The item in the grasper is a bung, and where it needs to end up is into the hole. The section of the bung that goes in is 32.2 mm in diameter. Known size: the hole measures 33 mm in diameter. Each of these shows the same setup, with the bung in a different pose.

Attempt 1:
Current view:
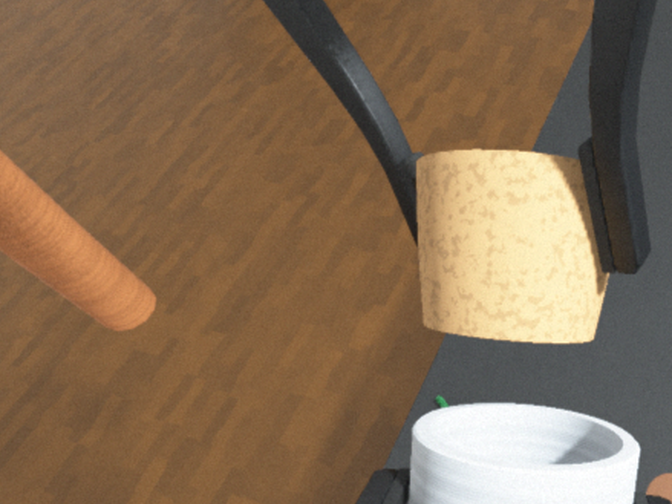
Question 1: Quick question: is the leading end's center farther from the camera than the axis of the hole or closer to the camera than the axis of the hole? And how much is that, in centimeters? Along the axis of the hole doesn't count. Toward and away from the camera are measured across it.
farther, 0.35 cm
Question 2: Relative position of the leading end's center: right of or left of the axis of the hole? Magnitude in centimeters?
left, 0.45 cm
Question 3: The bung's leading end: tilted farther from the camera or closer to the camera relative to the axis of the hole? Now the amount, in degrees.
0°

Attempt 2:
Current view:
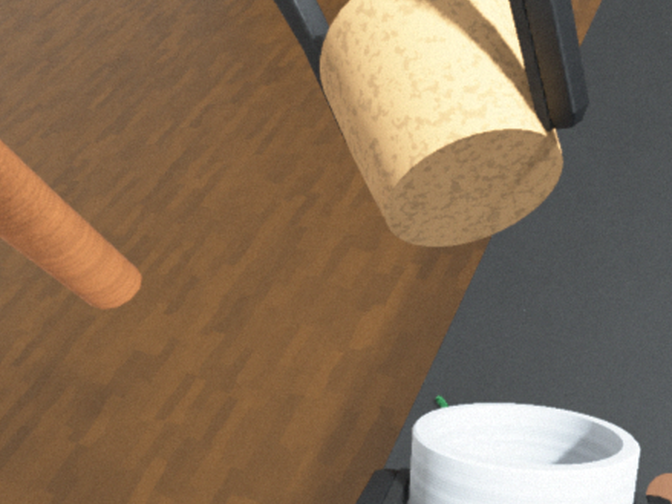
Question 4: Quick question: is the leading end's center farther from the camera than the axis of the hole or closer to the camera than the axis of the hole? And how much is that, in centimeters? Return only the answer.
closer, 0.11 cm
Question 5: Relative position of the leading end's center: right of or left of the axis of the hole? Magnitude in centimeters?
left, 1.12 cm
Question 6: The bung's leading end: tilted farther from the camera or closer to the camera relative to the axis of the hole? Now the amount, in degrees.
closer, 24°

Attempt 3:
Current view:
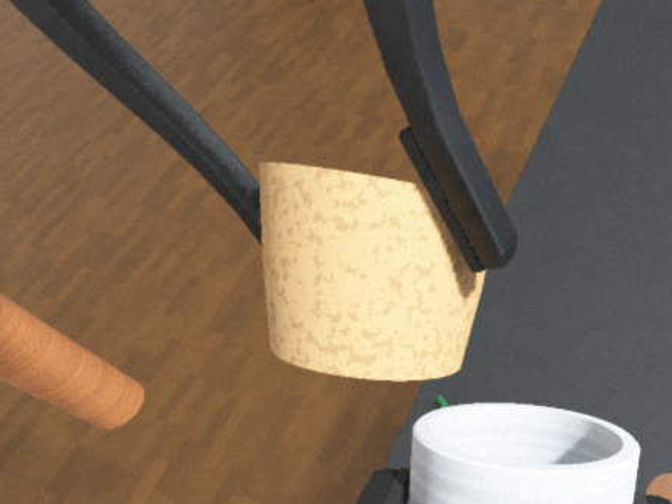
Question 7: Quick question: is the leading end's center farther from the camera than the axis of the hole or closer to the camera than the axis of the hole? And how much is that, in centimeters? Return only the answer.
closer, 0.13 cm
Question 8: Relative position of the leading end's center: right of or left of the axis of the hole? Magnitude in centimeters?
left, 2.63 cm
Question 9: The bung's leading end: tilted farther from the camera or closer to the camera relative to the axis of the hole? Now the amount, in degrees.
farther, 4°

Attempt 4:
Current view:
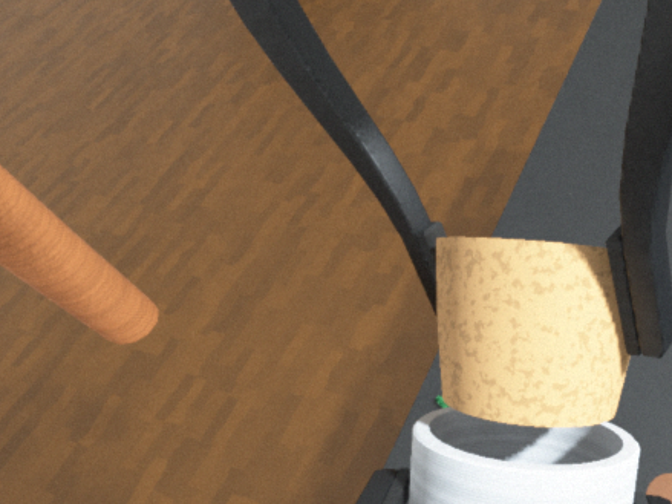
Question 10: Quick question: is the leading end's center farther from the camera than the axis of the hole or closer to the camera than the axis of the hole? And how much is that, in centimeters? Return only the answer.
0.00 cm
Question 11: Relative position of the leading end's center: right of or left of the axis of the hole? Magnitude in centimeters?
0.00 cm
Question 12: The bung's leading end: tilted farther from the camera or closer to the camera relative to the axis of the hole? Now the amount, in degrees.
0°

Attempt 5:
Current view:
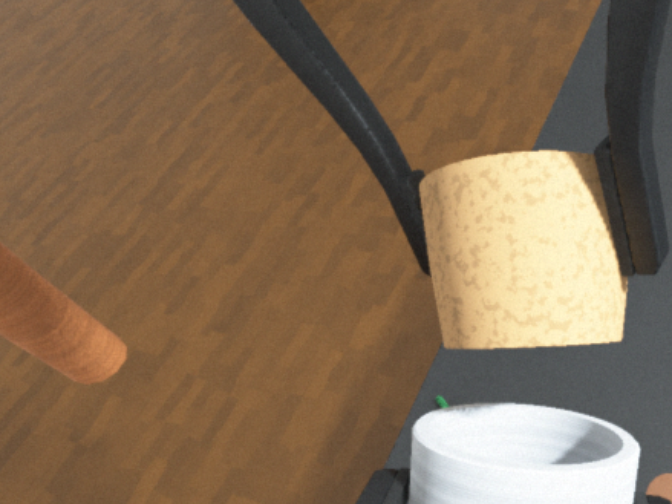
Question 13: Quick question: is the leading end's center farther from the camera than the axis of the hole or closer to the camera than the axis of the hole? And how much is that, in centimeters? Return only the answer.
closer, 0.01 cm
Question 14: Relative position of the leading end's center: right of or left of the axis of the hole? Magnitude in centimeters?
left, 0.03 cm
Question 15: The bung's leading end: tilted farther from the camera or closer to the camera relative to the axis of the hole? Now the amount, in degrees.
closer, 5°

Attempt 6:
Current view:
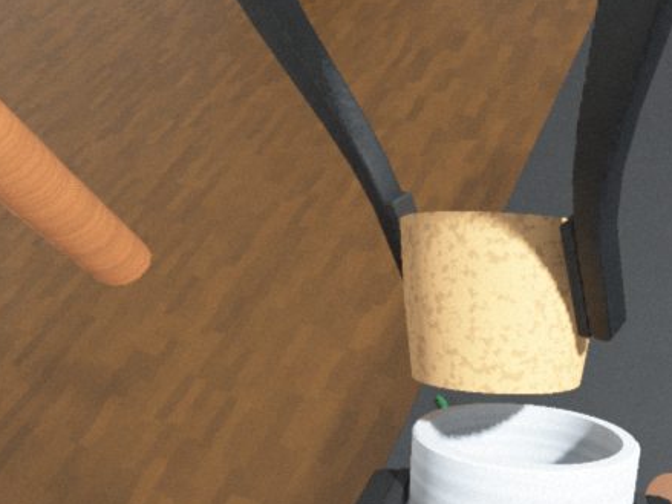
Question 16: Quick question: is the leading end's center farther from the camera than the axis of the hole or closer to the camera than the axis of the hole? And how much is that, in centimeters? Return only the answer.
farther, 0.33 cm
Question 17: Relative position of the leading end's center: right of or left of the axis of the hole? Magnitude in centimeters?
left, 0.59 cm
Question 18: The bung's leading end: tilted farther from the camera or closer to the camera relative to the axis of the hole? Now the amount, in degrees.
closer, 1°

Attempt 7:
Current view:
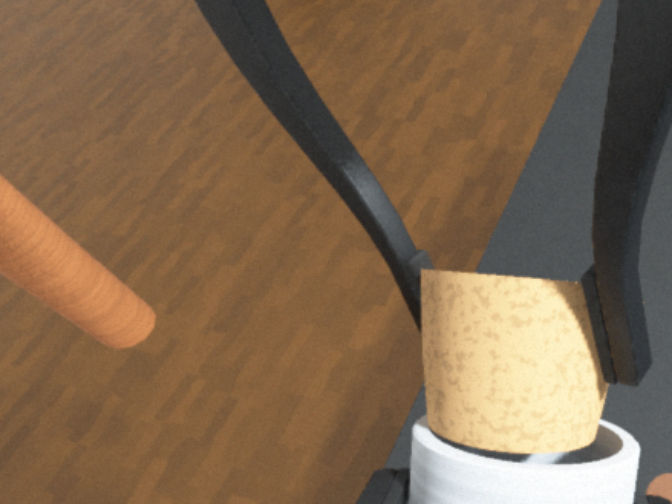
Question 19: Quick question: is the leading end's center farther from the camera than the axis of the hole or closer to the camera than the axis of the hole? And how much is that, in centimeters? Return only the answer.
farther, 0.19 cm
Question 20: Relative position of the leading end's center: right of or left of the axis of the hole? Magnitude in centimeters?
left, 0.26 cm
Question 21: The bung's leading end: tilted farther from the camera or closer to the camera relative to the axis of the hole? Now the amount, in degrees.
0°

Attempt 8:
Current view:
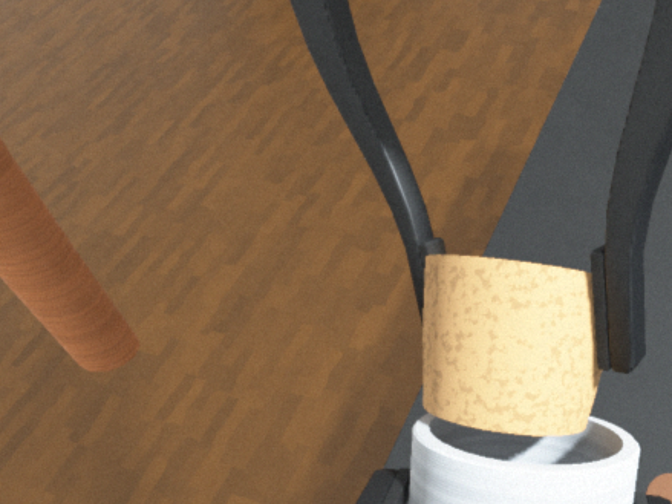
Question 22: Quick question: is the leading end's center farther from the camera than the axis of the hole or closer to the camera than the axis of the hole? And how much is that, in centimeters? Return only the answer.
farther, 0.46 cm
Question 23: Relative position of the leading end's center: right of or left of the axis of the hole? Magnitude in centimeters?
left, 0.39 cm
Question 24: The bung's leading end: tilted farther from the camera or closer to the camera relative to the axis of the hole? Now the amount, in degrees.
closer, 4°
